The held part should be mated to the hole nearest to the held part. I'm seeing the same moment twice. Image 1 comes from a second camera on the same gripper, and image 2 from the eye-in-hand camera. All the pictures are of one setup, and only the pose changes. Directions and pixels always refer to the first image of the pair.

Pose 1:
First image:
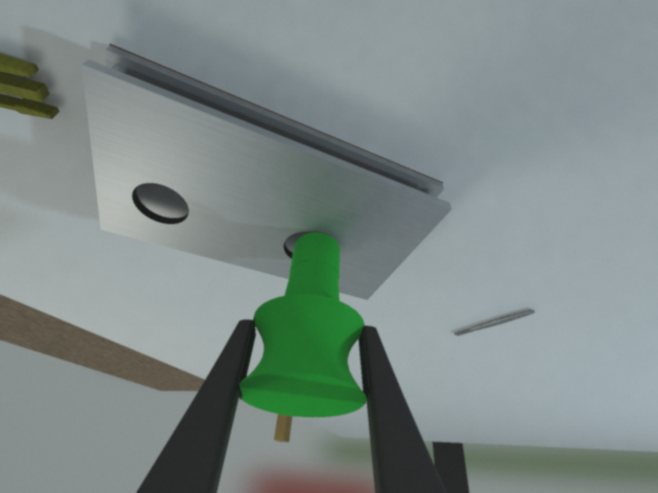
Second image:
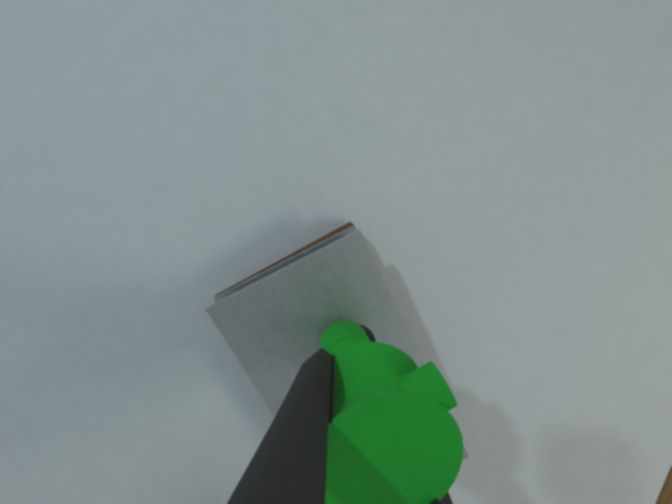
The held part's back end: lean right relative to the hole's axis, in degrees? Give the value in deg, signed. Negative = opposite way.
-2.1
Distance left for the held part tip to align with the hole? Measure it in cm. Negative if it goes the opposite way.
0.57
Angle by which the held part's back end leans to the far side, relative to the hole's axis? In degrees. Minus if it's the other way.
0.2

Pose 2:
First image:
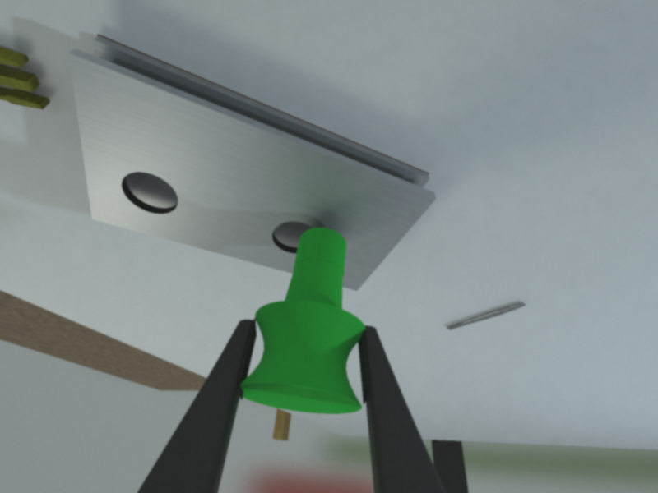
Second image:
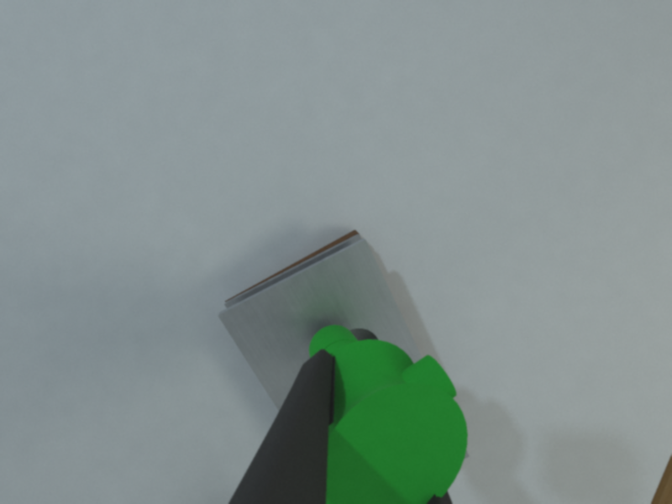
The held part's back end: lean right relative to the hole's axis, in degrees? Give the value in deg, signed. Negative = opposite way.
-4.8
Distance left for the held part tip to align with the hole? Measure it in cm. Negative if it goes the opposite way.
1.52
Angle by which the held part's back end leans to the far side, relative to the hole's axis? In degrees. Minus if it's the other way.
7.3
